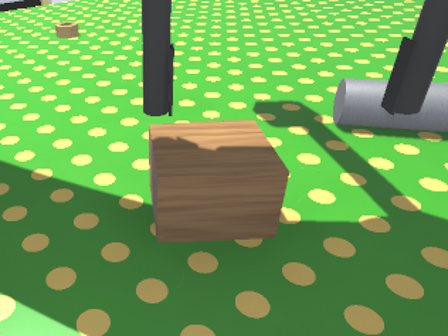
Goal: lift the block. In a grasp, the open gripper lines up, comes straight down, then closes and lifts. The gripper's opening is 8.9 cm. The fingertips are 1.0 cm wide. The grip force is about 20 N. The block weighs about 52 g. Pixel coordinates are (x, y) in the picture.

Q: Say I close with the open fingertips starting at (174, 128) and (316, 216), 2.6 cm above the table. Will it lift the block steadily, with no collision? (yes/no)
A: yes
